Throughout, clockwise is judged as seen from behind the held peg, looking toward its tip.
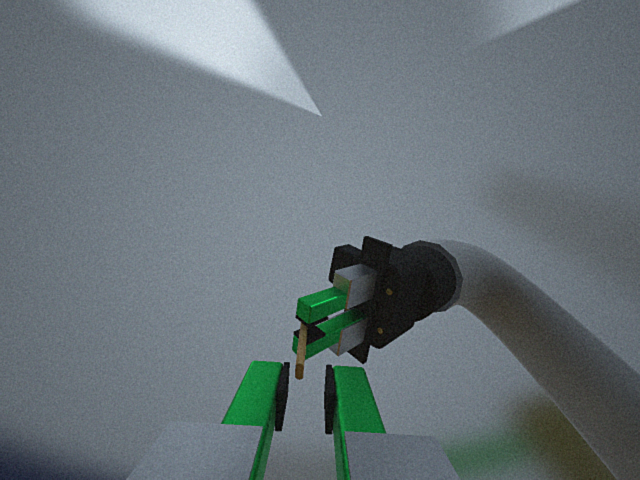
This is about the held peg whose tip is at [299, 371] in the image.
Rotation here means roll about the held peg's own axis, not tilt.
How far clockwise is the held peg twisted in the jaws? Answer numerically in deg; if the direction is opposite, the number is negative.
+4.7

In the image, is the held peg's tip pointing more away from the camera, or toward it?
toward
